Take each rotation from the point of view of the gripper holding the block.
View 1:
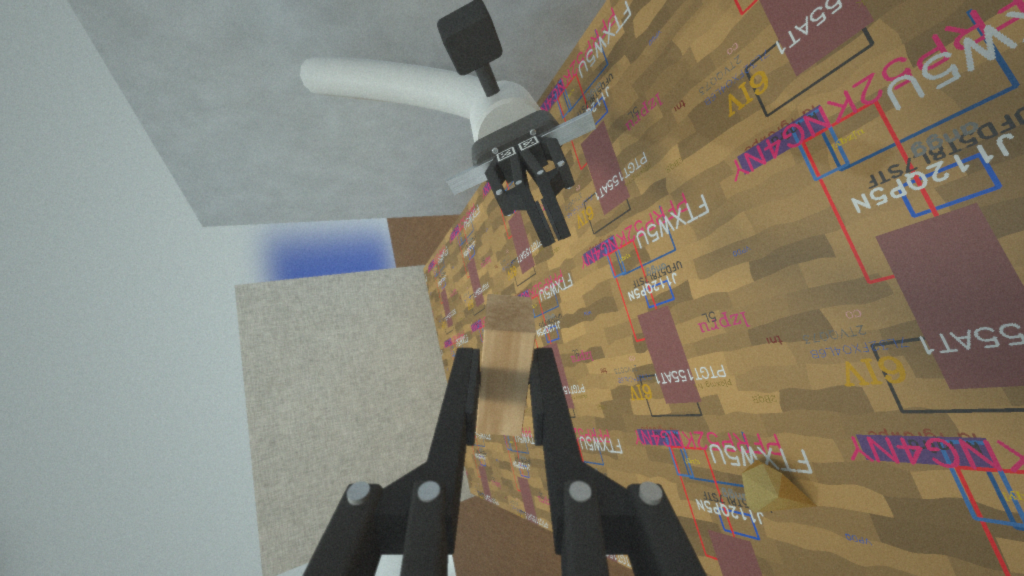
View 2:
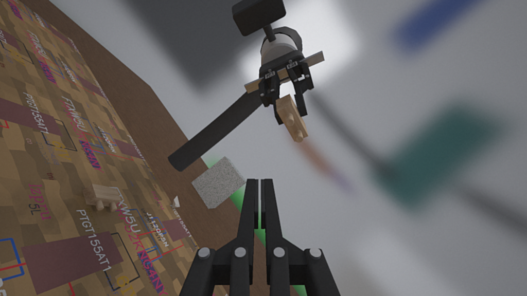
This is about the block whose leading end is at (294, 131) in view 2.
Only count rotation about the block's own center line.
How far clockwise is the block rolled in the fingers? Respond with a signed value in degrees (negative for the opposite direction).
5.1
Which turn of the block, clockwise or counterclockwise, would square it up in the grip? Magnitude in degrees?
Counterclockwise, 5.1°
